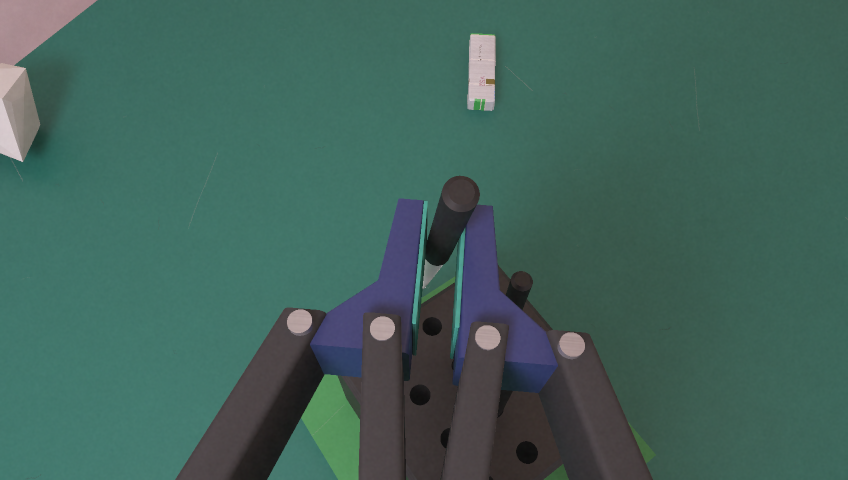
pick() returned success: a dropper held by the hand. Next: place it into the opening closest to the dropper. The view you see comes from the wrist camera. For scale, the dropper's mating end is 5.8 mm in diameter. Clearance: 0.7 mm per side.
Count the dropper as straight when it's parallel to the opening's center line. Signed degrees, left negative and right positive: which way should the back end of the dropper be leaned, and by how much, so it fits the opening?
-4°
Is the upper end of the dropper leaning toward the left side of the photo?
No
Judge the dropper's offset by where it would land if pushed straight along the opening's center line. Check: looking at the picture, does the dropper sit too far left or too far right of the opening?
Too far left
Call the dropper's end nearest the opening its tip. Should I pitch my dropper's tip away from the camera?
No.
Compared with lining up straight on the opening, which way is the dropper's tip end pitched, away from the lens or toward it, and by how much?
Away from the lens, 15°
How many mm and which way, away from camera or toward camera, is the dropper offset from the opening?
3.5 mm away from the camera.
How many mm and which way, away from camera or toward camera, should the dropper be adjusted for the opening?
3.5 mm toward the camera.
